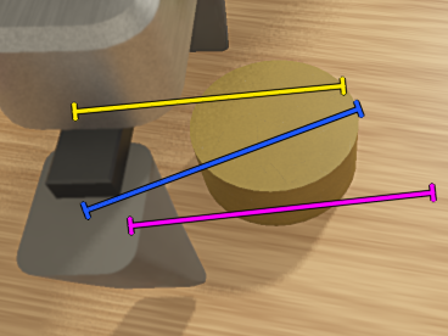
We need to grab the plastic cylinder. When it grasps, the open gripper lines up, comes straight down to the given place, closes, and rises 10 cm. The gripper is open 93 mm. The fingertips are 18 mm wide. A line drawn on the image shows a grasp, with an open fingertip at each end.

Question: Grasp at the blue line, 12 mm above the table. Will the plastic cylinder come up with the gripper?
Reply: Yes.
